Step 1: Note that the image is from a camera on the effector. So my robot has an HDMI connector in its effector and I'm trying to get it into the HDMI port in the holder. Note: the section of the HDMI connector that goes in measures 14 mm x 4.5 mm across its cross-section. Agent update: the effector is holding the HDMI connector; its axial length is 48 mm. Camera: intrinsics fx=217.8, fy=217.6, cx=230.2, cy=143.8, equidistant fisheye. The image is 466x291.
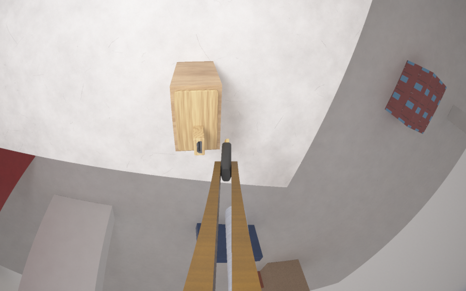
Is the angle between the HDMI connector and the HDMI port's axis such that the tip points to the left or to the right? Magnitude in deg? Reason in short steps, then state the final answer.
Tip at [226, 145]
30 mm back along its center line: [226, 162]
If it were straight, that would be at [231, 165]
The difference has a component of 5.2 px to the left
At about 1.17 px/mm, that's 5.2 / 1.17 = 4.4 mm
Its rear end leans asin(4.4 / 30) = 8° that way, so its tip points to the right
So: Right, 8 degrees
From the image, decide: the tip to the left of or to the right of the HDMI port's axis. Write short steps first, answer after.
Tip at [226, 145], HDMI port at [199, 147]
Gap along the axis ≈ 6.2 mm
Pushed straight in, it lands at [225, 141]
Its miss has a component of 27.3 px to the right
Scale that way ≈ 1.01 px/mm
Offset = 27.3 / 1.01 = 27.0 mm
So: Right
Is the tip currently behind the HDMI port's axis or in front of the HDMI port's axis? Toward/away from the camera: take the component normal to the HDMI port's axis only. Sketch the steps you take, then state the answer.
Tip at [226, 145], HDMI port at [199, 147]
Gap along the axis ≈ 6.2 mm
Pushed straight in, it lands at [225, 141]
Its miss has a component of 1.8 px toward the viewer
Scale that way ≈ 0.83 px/mm
Offset = 1.8 / 0.83 = 2.2 mm
So: In front
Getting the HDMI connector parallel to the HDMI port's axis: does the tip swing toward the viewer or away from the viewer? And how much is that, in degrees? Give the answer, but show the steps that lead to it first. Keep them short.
If it were straight, the HDMI connector would be seen about 36° from end-on
It's seen about 30° from end-on
Its rear end leans 36 - 30 = 6° toward the viewer, so its tip points away from the viewer
So: Toward, 6 degrees
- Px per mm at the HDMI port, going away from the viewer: 0.8
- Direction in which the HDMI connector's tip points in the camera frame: [0.00, -0.50, 0.87]
